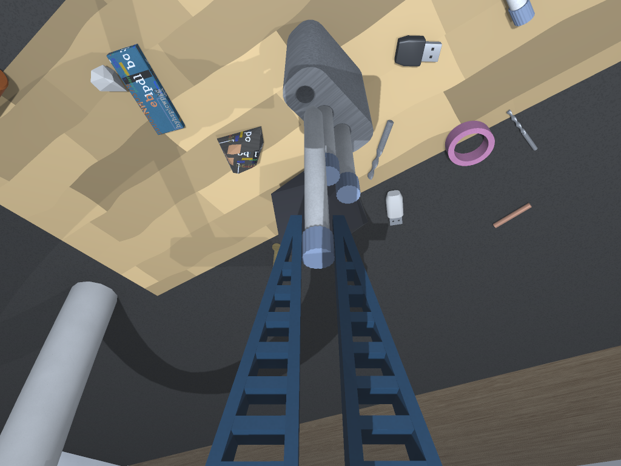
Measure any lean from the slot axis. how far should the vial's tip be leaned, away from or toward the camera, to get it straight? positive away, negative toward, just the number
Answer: +2°
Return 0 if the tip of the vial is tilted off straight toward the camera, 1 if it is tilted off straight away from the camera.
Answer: 0
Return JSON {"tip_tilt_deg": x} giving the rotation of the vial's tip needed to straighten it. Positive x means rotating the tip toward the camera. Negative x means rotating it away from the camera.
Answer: {"tip_tilt_deg": -2}
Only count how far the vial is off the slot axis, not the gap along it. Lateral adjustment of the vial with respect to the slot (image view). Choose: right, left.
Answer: Left
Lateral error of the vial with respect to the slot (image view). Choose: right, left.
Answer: Right
